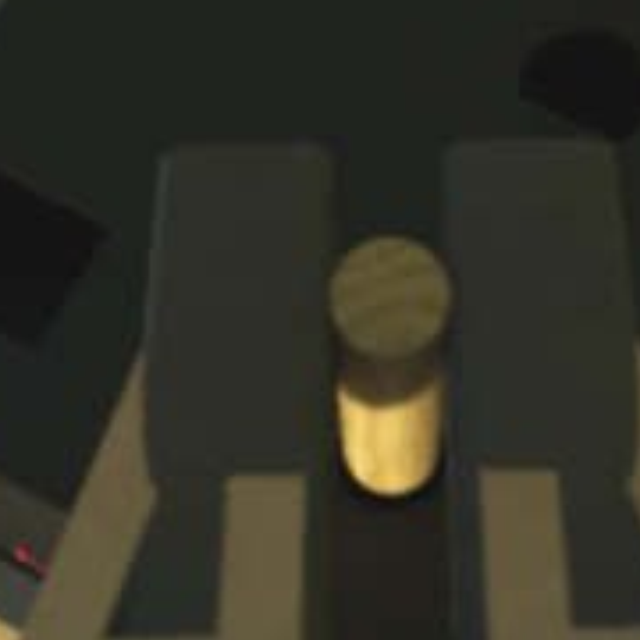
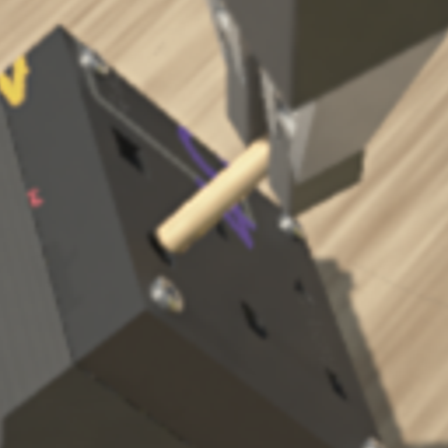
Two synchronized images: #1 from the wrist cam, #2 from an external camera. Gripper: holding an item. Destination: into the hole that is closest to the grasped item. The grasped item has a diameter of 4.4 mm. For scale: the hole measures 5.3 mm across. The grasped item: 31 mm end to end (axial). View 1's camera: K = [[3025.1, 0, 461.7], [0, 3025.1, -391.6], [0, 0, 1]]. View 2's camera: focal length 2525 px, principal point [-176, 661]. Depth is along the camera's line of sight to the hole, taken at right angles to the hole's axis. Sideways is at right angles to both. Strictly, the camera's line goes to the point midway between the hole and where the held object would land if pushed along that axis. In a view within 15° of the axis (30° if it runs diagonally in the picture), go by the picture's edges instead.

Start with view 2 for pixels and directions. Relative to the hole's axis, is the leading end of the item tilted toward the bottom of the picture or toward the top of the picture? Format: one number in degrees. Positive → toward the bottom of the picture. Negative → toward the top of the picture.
4

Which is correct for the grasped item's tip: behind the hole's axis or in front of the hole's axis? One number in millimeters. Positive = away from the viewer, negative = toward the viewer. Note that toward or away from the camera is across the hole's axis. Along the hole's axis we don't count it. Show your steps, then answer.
View 2: leading end at [171, 240], hole at [161, 249]
View 1: leading end at [392, 444], hole at [391, 448]
Let g be the gap along the axis, d the offset away from view 2's camera, and s the offset downward in view 2
s ≈ -0.1 mm
In view 2 it looks 1.8 mm out along the axis: 0.95 g + 0.3 d = 1.8
In view 1 it looks 0.2 mm out along the axis: 0.33 g + 0.88 d + 0.33 s = 0.2
Solving: g = 2.1 mm, d = -0.5 mm
Answer: -0.5

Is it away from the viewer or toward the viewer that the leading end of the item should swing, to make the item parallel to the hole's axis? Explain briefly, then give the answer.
Leading end at [171, 240]
10 mm back along its center line: [221, 195]
If it were straight, that would be at [227, 196]
The difference has a component of 3.4 px toward the viewer
At about 2.08 px/mm, that's 3.4 / 2.08 = 1.6 mm
Its tail end leans asin(1.6 / 10) = 9° that way, so its leading end points away from the viewer
Answer: Toward

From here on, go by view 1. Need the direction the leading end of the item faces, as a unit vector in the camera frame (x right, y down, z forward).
[-0.02, 0.42, 0.91]

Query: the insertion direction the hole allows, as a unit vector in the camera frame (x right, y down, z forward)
[-0.01, 0.57, 0.82]

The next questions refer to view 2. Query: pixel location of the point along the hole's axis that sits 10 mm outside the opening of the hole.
[217, 205]

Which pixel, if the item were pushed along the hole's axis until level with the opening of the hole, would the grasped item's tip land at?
[159, 249]

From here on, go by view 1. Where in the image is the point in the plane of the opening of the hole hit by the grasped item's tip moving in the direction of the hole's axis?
[392, 459]
